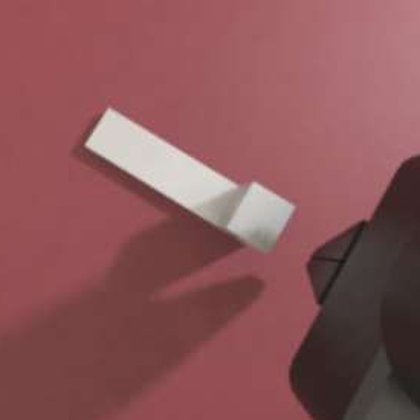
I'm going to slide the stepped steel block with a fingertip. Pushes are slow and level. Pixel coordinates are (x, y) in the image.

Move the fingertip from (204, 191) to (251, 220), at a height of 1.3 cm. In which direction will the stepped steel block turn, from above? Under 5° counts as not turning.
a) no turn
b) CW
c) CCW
a
